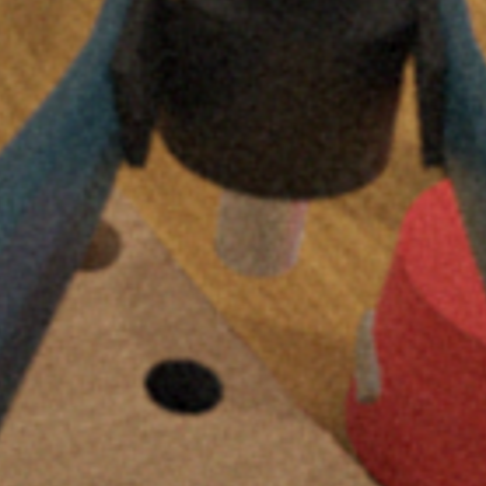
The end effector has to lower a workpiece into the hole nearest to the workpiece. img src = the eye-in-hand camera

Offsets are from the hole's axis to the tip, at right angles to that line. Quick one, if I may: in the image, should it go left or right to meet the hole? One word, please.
left

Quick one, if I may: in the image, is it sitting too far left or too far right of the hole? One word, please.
right

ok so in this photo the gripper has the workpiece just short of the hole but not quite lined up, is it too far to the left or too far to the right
too far to the right

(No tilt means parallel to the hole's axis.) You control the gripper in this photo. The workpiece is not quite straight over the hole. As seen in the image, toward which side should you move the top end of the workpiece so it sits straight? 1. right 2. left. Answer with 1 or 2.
1

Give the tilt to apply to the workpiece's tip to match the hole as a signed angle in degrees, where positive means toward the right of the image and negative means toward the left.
-3°

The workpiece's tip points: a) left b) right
b

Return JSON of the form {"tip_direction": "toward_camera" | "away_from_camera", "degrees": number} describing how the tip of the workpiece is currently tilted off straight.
{"tip_direction": "toward_camera", "degrees": 3}
